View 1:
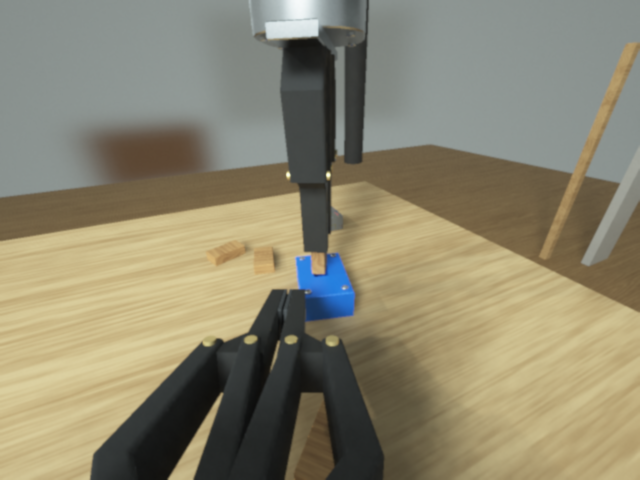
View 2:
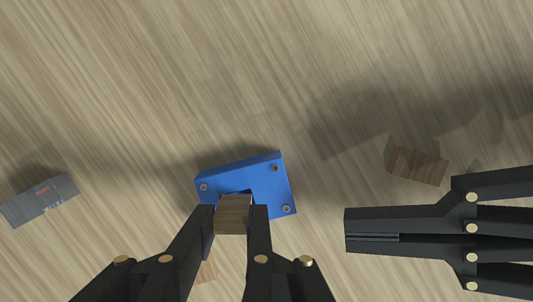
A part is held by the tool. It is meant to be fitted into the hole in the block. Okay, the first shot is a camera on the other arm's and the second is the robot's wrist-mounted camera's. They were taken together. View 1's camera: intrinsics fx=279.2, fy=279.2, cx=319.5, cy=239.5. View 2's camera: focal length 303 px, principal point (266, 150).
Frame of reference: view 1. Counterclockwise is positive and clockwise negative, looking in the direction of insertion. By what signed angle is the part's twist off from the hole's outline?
-15°
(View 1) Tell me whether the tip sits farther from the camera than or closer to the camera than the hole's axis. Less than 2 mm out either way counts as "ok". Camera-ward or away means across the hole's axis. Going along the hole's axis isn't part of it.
ok
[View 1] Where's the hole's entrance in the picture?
(319, 268)
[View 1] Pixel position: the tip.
(319, 267)
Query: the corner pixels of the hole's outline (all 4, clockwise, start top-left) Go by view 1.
(311, 263), (324, 261), (328, 274), (314, 276)
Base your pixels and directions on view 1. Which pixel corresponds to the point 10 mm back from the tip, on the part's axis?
(319, 256)
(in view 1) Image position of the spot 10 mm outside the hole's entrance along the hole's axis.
(319, 258)
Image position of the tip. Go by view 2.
(237, 201)
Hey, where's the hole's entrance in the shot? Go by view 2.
(237, 200)
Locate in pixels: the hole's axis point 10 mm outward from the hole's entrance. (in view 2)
(235, 207)
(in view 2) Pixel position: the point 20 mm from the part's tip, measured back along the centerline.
(233, 215)
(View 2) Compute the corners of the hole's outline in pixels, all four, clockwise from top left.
(220, 196), (249, 188), (254, 204), (225, 212)
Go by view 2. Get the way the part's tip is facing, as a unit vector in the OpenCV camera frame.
[0.00, -0.20, 0.98]
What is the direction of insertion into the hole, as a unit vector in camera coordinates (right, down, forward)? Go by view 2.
[0.00, -0.20, 0.98]
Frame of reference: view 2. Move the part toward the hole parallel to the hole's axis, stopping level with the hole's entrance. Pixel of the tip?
(237, 200)
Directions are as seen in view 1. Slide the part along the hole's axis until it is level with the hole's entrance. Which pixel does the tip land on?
(319, 268)
